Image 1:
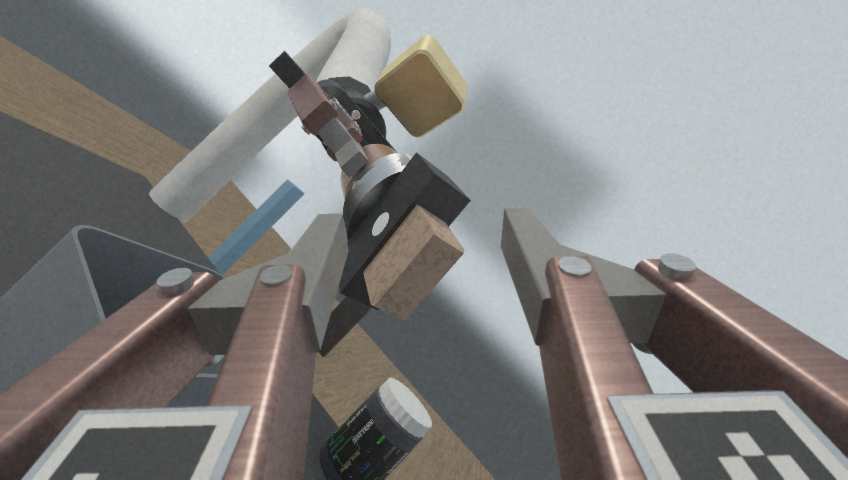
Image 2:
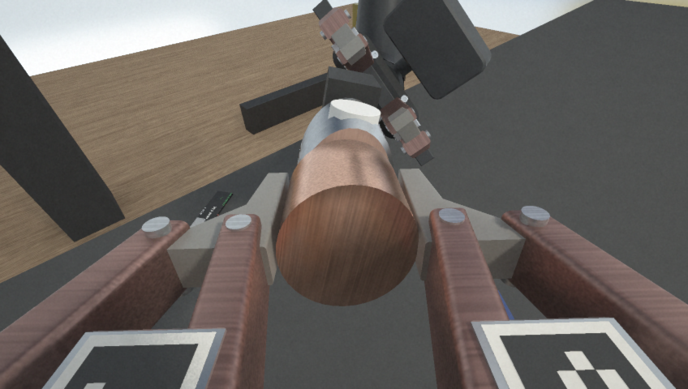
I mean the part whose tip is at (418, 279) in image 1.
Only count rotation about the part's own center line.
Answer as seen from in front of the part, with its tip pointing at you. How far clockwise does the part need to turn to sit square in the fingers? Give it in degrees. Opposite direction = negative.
13
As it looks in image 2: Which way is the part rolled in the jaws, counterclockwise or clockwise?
clockwise
